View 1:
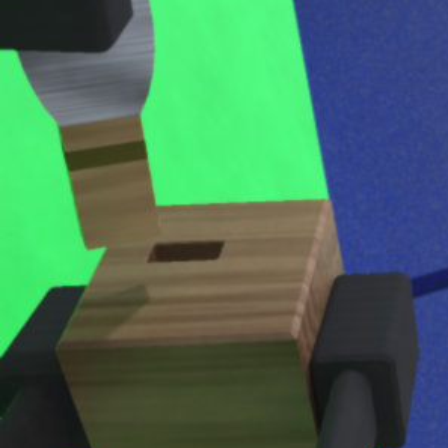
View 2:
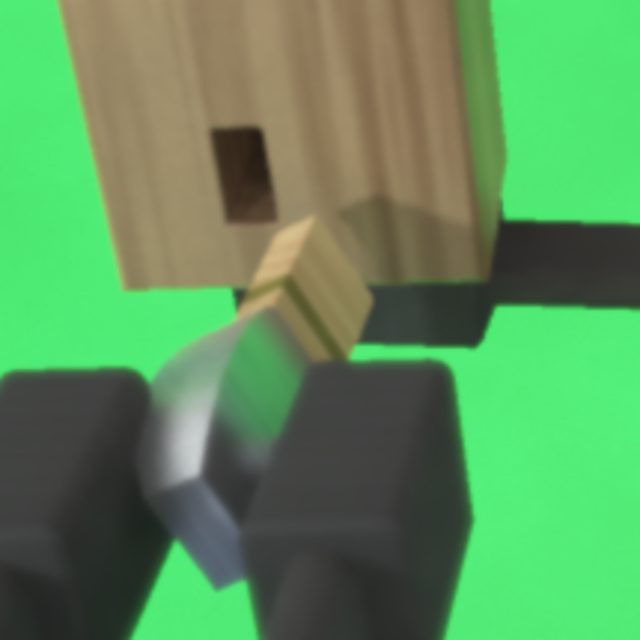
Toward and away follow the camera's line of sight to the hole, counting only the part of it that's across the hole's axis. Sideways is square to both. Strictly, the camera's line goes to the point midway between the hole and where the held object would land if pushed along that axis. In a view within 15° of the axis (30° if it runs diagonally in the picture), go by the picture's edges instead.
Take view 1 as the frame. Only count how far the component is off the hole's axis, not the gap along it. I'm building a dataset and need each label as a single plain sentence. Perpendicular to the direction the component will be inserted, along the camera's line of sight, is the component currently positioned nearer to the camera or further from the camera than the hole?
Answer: It is positioned nearer to the camera.
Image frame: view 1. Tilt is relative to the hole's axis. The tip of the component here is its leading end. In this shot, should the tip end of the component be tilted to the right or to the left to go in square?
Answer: It should be tilted to the right.
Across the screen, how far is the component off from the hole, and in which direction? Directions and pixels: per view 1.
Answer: 5.7 mm to the left
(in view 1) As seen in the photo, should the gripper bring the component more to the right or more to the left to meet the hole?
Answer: It should bring it more to the right.
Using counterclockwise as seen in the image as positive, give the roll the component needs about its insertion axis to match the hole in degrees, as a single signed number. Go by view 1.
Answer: -25
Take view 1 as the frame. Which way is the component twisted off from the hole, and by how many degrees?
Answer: Counterclockwise, 25°
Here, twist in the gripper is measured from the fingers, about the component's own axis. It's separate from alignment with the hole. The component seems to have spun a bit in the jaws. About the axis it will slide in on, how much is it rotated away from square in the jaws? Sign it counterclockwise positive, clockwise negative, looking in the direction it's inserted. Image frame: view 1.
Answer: 24°
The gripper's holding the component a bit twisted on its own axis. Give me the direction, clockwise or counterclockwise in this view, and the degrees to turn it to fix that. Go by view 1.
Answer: Clockwise, 24°
